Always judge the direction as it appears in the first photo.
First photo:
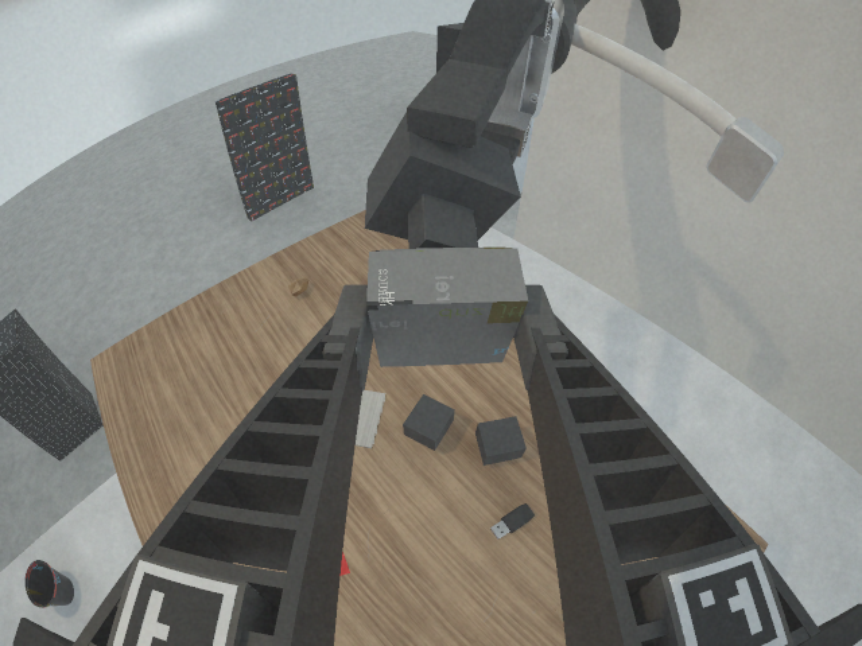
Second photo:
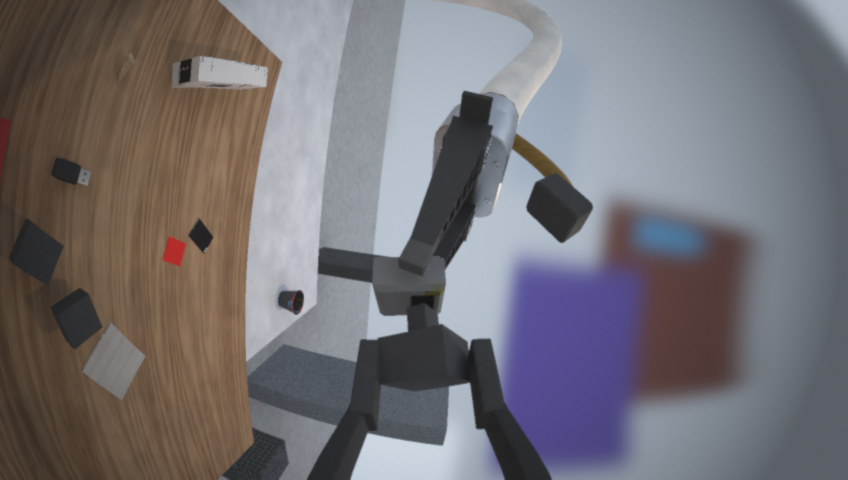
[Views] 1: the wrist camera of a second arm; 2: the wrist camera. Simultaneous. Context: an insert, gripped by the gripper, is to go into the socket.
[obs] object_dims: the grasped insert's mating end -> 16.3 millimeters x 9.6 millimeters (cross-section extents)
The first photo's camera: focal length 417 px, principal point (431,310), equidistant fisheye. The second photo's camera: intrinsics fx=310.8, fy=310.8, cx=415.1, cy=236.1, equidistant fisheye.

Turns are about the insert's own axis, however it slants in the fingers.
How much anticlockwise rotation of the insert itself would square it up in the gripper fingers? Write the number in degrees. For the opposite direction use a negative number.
27
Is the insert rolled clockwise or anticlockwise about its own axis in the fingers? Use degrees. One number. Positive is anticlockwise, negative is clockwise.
-27
